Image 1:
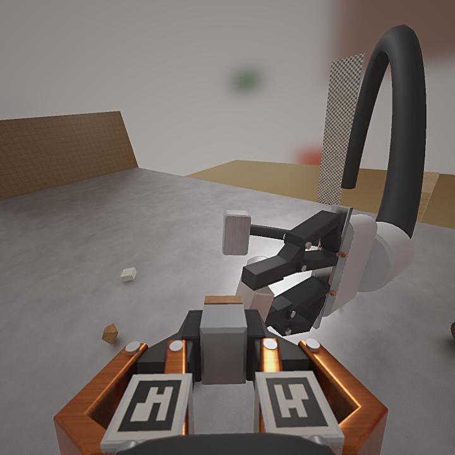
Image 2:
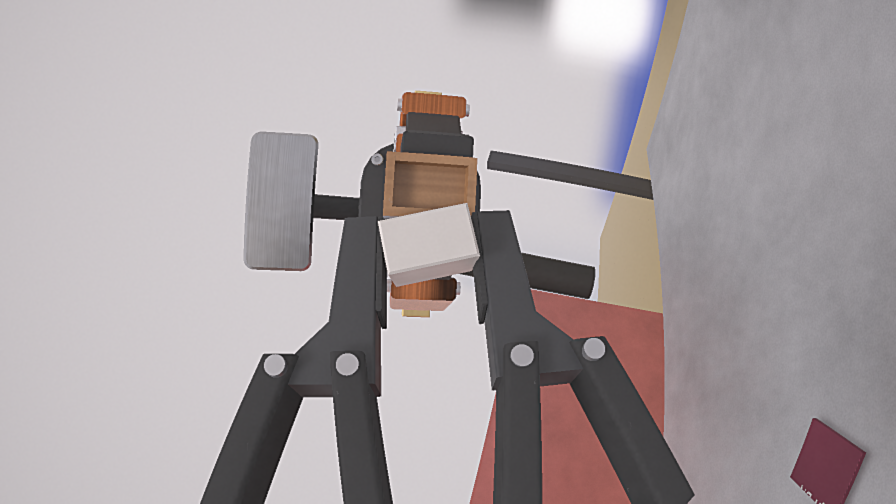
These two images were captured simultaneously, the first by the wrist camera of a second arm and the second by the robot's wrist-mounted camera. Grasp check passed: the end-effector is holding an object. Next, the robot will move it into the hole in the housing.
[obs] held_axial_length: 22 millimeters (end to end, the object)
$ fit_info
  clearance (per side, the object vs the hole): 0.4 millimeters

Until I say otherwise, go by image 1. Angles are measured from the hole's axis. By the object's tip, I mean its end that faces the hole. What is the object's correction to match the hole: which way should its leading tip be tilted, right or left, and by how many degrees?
Left, 12 degrees
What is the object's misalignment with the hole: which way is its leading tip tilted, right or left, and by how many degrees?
Right, 12 degrees
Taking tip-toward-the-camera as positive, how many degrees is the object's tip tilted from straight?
-9 degrees
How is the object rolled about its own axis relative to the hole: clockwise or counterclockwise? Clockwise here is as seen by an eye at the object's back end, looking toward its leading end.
Counterclockwise
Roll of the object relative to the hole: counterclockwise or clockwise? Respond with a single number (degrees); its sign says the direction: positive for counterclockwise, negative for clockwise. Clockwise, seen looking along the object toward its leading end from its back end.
+14
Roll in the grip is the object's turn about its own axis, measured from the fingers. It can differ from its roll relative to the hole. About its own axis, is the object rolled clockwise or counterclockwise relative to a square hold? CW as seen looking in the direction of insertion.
Counterclockwise
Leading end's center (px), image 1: (259, 310)
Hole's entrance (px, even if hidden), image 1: (223, 319)
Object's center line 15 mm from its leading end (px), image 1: (250, 293)
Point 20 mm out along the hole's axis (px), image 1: (223, 297)
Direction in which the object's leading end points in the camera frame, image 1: [0.24, 0.30, -0.92]
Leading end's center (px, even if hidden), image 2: (429, 256)
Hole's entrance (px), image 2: (430, 185)
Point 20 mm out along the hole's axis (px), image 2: (439, 175)
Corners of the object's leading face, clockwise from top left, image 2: (389, 244), (459, 229), (469, 269), (398, 284)
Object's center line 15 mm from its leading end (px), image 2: (428, 244)
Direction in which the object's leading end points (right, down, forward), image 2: [-0.03, 0.19, 0.98]
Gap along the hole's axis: 6.8 mm
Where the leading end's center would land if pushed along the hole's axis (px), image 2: (426, 255)
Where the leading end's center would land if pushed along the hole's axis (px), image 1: (262, 318)
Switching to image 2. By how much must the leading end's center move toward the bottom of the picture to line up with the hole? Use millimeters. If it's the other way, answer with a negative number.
-19.5
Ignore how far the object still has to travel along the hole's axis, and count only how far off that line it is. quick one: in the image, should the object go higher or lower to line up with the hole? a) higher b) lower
a
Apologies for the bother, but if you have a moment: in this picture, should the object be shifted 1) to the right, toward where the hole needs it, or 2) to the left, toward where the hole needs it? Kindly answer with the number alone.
1
